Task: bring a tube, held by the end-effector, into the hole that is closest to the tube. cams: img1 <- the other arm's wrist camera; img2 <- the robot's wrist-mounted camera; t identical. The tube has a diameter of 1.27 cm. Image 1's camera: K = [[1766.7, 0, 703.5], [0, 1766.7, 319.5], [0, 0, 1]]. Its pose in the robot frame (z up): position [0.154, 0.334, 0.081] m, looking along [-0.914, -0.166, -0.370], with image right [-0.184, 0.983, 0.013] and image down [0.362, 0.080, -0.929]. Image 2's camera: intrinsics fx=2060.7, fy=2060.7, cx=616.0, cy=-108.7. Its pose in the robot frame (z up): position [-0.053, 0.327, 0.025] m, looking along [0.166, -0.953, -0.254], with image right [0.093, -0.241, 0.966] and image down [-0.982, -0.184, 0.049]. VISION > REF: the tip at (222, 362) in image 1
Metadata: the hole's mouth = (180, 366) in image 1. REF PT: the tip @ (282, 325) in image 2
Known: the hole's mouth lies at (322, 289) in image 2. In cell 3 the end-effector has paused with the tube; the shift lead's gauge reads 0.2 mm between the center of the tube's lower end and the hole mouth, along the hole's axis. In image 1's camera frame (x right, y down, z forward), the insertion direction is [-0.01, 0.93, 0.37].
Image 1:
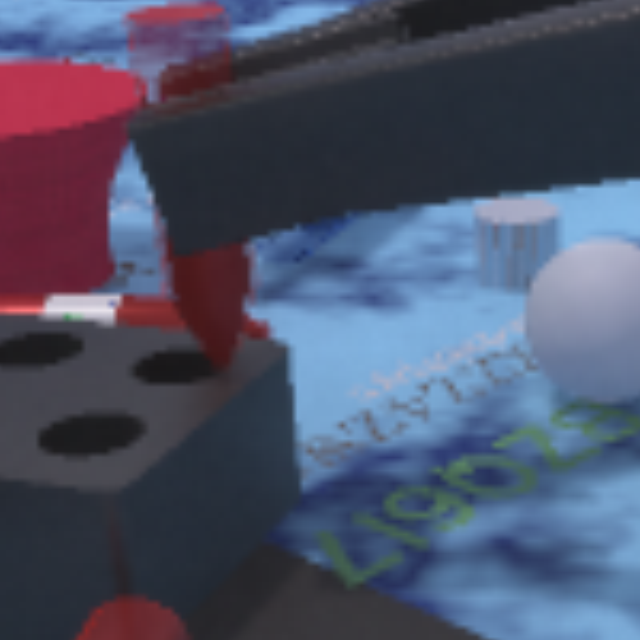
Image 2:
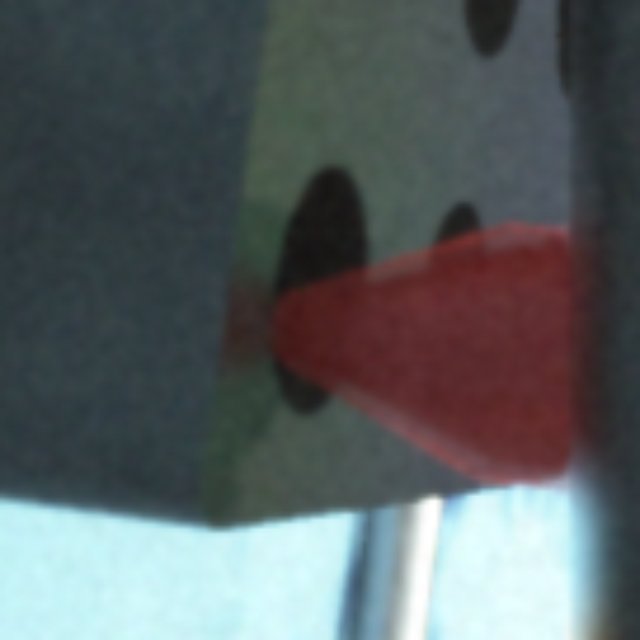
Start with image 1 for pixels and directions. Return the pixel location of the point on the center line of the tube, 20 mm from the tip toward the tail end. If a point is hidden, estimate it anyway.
(203, 227)
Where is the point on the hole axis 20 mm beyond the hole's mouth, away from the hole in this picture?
(166, 231)
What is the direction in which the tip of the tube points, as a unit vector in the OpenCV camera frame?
[0.03, 0.93, 0.36]
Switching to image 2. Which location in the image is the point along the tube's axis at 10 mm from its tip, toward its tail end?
(469, 347)
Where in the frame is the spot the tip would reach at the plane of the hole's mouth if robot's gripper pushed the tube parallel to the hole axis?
(278, 325)
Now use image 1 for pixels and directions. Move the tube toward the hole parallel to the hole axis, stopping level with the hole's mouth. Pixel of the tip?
(222, 364)
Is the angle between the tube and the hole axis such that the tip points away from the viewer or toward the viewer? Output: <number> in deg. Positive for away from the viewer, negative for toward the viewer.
-1.5
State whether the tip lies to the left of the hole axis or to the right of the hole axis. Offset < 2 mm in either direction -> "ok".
Right
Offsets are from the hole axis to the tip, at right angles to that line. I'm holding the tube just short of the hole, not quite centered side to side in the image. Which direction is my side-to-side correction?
Leftward.
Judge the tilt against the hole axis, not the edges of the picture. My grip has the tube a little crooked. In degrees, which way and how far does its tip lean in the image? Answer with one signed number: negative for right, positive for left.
-1.9°
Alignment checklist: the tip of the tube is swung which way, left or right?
right
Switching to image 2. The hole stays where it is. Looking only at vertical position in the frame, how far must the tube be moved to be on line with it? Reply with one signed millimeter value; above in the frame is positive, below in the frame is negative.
+2 mm
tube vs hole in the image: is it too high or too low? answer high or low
low
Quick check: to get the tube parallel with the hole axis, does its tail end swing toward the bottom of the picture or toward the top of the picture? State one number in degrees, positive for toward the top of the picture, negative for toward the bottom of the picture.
0.3
